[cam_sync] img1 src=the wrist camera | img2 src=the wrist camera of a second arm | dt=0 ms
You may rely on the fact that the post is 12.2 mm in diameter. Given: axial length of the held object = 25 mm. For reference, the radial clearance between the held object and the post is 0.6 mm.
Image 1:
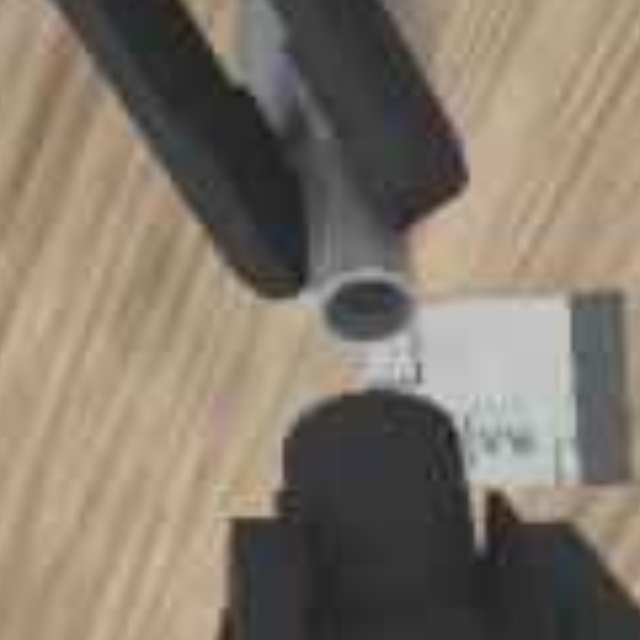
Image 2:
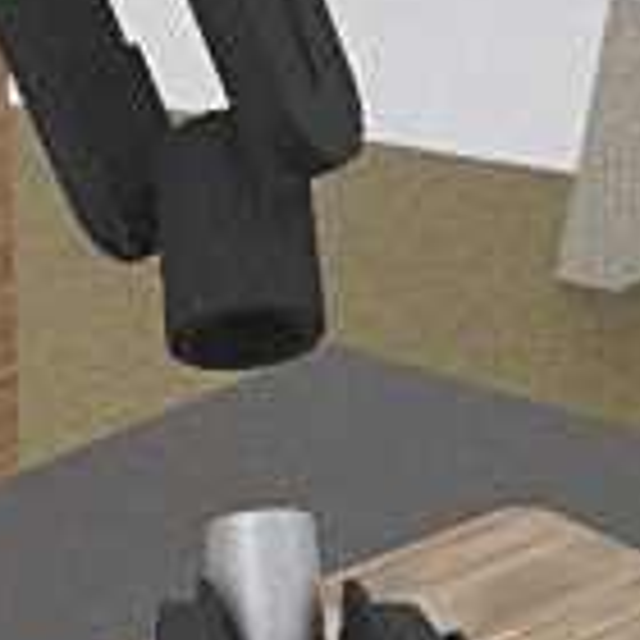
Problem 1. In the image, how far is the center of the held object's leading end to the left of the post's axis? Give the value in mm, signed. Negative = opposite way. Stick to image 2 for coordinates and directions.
-0.6

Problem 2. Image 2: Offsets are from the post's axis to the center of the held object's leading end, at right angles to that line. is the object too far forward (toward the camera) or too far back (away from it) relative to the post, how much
too far forward, 2.1 mm

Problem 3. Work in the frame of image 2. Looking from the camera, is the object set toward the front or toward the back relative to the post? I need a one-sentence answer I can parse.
It is set toward the front.

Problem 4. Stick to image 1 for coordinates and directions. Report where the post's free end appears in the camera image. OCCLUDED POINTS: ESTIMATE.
(367, 311)

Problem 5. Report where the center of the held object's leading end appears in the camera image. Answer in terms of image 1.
(370, 448)

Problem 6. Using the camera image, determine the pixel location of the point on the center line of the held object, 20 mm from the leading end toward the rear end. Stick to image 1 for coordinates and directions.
(387, 609)

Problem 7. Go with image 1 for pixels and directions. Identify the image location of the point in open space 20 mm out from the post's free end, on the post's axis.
(383, 444)

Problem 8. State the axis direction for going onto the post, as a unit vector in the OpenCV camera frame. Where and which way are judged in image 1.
[-0.01, -0.78, 0.63]

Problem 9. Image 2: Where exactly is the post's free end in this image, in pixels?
(258, 524)

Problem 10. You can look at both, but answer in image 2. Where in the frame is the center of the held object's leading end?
(246, 339)

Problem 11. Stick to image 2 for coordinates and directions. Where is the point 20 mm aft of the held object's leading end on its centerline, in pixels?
(231, 186)

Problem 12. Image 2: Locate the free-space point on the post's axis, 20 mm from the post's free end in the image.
(243, 360)

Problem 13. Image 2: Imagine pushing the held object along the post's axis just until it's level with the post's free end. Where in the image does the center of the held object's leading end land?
(263, 518)

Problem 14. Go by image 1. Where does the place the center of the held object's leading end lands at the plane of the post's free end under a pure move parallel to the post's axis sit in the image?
(354, 302)

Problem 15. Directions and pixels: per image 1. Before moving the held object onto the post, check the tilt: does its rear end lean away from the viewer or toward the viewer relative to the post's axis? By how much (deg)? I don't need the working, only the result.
0°
